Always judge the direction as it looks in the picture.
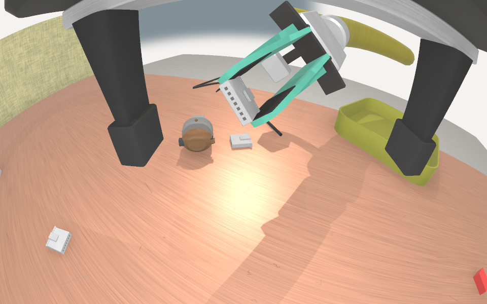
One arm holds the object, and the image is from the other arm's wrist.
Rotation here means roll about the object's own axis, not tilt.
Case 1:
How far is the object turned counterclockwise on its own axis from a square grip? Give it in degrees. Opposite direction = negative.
-6

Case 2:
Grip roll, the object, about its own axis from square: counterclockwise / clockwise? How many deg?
clockwise, 6°

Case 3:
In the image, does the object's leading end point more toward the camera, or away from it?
toward
